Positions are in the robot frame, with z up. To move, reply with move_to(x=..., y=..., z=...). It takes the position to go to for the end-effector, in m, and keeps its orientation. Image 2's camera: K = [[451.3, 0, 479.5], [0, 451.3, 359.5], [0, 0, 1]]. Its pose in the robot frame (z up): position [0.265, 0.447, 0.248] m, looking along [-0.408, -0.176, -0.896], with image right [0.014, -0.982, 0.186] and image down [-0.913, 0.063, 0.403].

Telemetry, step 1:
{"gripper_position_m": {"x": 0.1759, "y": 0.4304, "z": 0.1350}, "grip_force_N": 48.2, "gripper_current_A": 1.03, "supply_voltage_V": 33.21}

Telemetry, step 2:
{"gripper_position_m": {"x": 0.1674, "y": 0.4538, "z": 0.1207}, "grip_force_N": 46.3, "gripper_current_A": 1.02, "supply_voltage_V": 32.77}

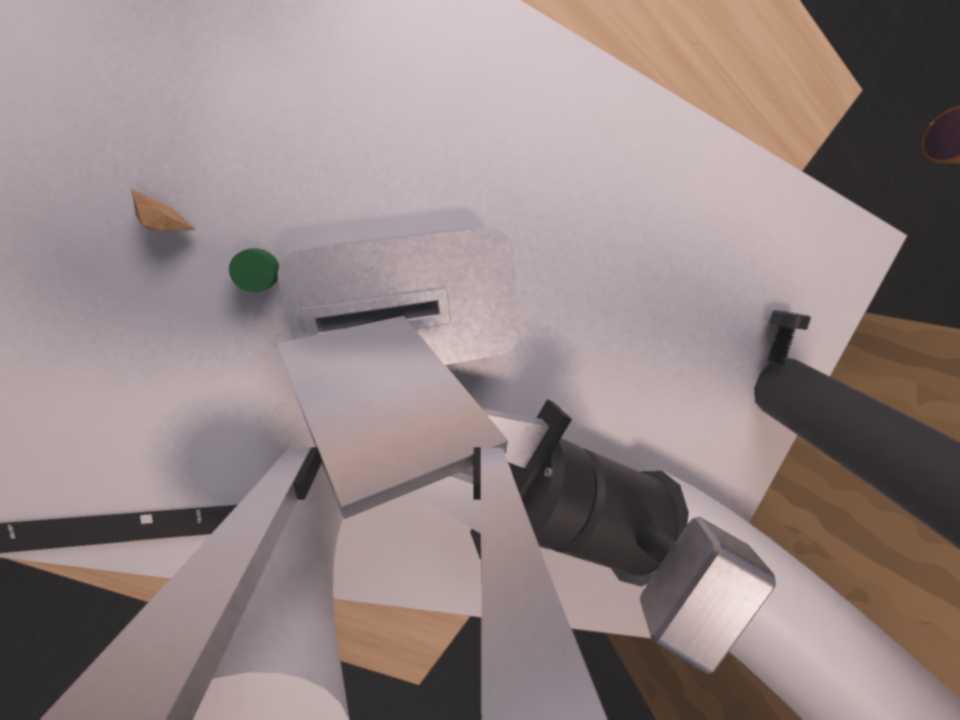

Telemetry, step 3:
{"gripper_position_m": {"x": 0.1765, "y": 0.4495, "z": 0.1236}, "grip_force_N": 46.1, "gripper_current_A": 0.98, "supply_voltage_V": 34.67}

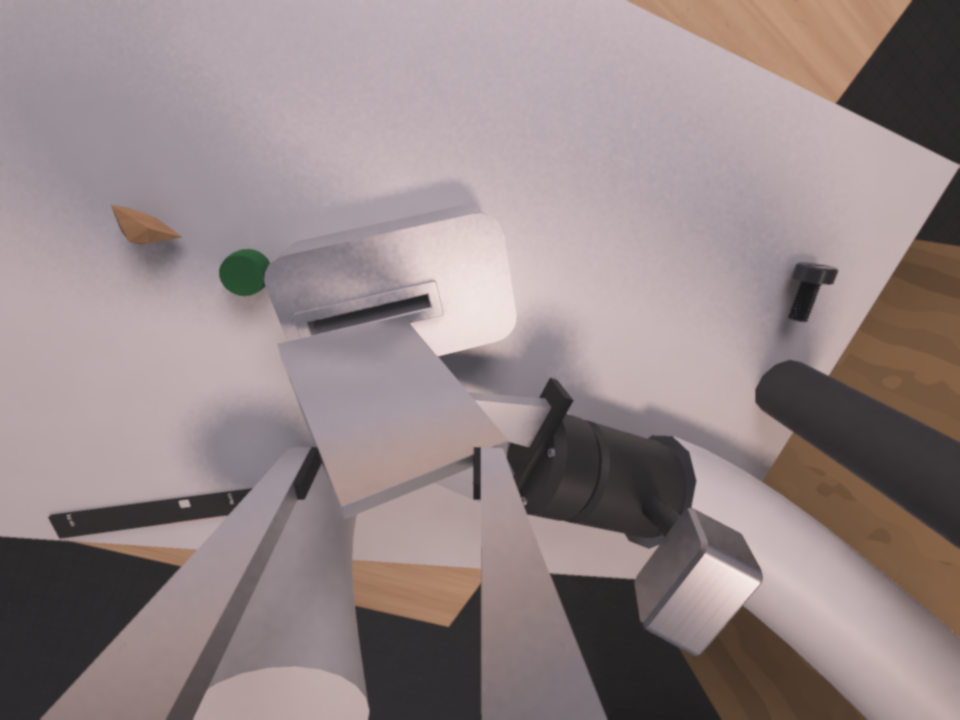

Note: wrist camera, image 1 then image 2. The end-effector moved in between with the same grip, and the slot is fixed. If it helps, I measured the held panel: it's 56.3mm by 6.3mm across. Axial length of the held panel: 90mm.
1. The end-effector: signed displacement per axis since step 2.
{"x": 0.0091, "y": -0.0043, "z": 0.0029}

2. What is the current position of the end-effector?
{"x": 0.1765, "y": 0.4495, "z": 0.1236}

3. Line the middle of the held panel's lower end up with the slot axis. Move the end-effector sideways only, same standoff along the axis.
move_to(x=0.1817, y=0.4384, z=0.1236)

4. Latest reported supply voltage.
34.67 V
